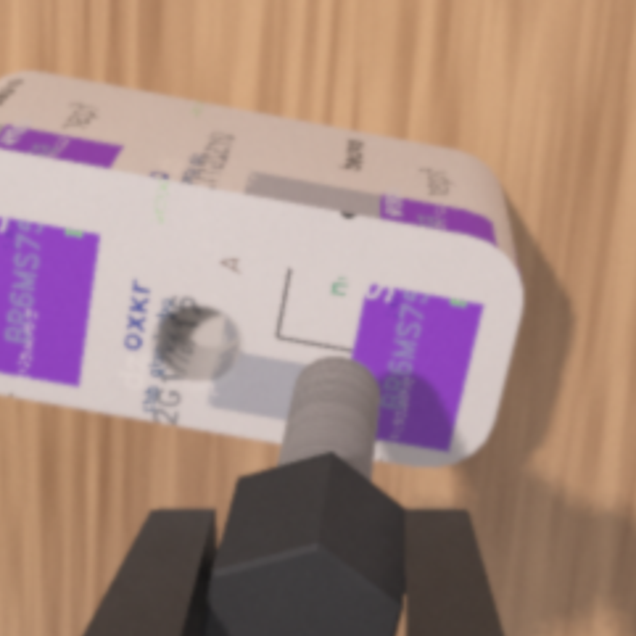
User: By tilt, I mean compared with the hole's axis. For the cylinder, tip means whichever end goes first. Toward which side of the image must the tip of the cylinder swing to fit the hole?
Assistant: Left
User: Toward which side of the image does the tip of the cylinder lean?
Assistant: Right
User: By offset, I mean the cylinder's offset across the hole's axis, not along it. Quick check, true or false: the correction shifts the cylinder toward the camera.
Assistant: False
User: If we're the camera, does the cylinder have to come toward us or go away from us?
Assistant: away from us
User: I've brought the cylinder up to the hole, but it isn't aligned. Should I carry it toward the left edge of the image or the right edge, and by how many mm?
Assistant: The left edge, 20.6 mm
